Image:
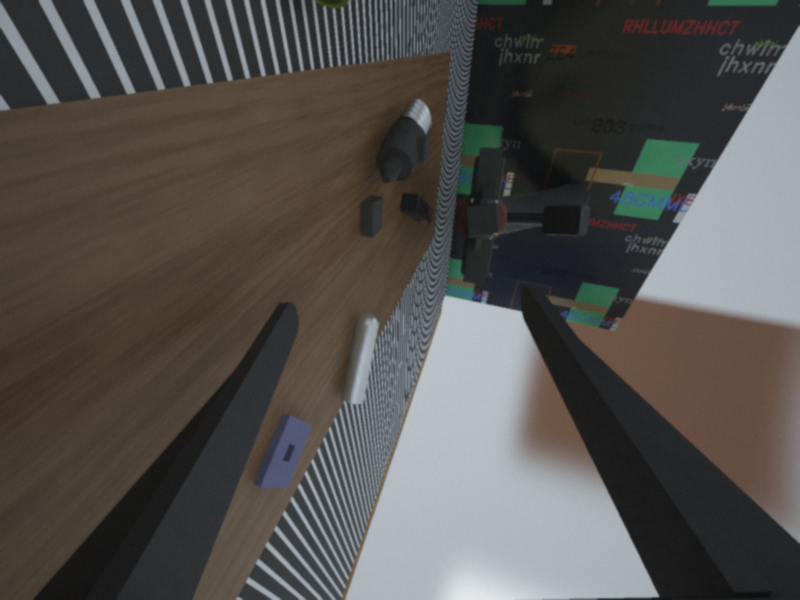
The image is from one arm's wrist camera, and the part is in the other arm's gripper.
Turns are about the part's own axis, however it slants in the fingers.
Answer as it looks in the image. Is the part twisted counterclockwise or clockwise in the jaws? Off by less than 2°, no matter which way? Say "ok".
counterclockwise

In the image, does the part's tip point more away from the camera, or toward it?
toward

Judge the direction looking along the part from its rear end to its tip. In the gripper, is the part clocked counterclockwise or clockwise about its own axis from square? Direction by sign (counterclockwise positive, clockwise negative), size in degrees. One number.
-11.6

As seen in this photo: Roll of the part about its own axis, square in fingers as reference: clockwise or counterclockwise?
counterclockwise
